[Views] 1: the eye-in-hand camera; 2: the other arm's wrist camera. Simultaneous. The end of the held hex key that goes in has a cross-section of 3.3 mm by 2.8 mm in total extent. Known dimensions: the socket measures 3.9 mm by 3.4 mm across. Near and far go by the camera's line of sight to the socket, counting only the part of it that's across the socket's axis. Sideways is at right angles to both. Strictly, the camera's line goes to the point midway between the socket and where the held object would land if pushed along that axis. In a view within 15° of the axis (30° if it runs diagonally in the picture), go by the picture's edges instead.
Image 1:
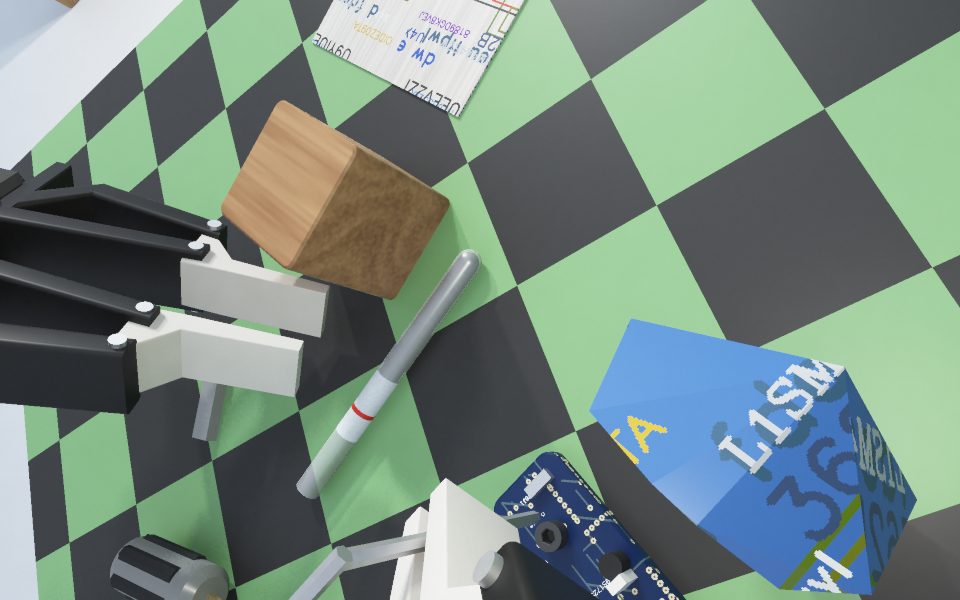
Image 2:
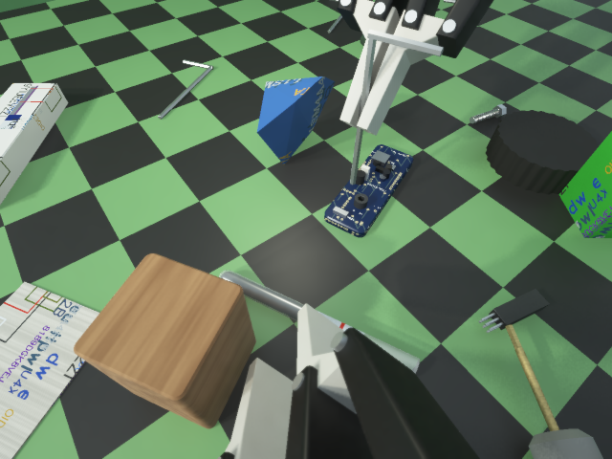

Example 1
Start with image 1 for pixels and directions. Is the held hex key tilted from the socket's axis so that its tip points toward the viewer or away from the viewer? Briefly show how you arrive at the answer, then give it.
Tip at (535, 517)
50 mm back along its center line: (425, 541)
If it were straight, that would be at (416, 541)
The difference has a component of 8.0 px toward the viewer
At about 4.53 px/mm, that's 8.0 / 4.53 = 1.8 mm
Its back end leans asin(1.8 / 50) = 2° that way, so its tip points away from the viewer
=> away
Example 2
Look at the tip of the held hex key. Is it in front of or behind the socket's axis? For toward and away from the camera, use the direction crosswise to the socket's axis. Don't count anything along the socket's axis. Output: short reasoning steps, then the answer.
Image 1: tip at (535, 517), socket at (547, 536)
Image 2: tip at (352, 183), socket at (361, 198)
Let g be the gap along the axis, d the offset away from image 1's camera, and s the offset downward in image 1
s ≈ -5.2 mm
In image 1 it looks 1.8 mm out along the axis: 0.43 g + 0.9 d + 0.03 s = 1.8
In image 2 it looks 7.1 mm out along the axis: 0.69 g - 0.53 d + 0.5 s = 7.1
Solving: g = 11.5 mm, d = -3.3 mm
=> in front
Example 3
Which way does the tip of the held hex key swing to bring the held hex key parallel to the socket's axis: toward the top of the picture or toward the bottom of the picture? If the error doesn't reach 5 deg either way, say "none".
none
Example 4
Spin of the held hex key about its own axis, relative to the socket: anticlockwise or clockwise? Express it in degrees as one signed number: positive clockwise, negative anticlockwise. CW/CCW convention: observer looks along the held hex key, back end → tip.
0
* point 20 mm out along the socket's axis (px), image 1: (512, 546)
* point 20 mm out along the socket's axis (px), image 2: (366, 171)
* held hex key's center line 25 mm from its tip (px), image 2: (358, 144)
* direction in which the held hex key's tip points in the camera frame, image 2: [0.00, 0.64, 0.77]
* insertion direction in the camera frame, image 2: [-0.01, 0.61, 0.79]
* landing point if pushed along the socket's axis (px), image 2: (350, 197)
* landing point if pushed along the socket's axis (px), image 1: (554, 513)
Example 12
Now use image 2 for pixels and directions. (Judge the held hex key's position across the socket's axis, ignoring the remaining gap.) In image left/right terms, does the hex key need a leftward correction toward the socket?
No
